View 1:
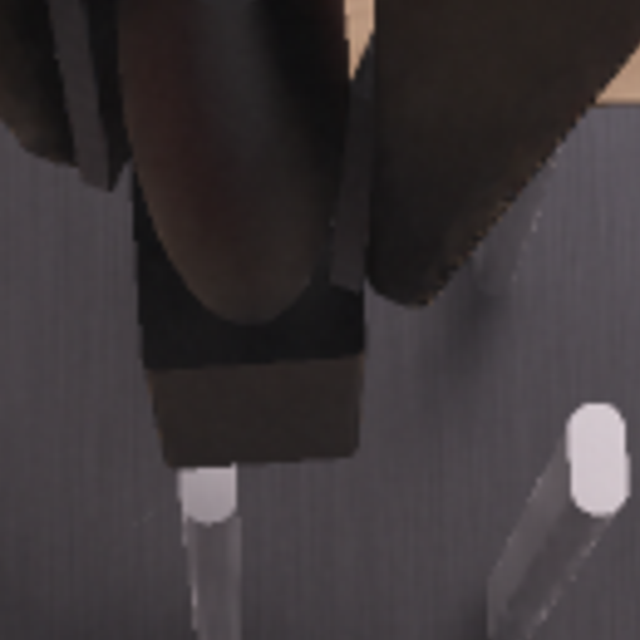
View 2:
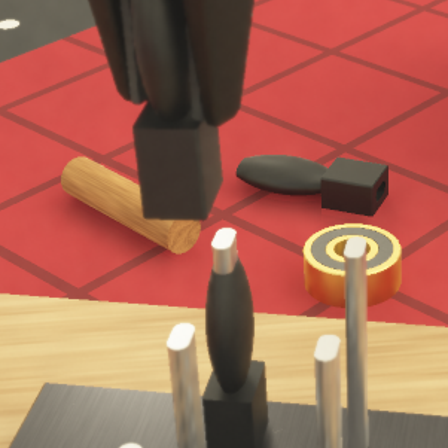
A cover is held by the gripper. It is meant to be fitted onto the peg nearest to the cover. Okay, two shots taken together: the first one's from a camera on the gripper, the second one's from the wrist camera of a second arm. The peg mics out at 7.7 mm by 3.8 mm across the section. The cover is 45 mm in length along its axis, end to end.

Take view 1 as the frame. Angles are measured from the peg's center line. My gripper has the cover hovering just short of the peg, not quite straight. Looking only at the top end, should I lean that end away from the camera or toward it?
Toward the camera.

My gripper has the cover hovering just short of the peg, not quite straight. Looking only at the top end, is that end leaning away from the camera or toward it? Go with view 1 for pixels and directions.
Away from the camera.

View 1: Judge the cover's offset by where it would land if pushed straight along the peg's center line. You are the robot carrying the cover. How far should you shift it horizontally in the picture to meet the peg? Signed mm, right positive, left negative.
-2.9 mm

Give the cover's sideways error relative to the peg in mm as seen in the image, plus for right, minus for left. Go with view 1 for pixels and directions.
+2.9 mm

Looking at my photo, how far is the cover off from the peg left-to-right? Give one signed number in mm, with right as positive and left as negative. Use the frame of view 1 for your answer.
+2.9 mm

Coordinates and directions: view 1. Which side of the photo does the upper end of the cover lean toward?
The left.

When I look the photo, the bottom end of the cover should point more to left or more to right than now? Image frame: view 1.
left

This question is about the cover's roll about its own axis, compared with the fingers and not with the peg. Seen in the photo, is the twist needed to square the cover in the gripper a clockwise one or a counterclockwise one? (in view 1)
It's a clockwise twist.

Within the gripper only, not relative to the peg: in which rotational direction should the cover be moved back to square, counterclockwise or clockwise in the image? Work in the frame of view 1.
Clockwise

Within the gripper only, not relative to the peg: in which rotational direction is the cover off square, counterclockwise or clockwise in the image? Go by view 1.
Counterclockwise

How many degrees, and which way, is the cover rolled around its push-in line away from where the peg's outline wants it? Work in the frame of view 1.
2° counterclockwise.

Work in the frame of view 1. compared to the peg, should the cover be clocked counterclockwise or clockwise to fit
clockwise

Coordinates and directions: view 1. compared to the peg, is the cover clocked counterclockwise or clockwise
counterclockwise
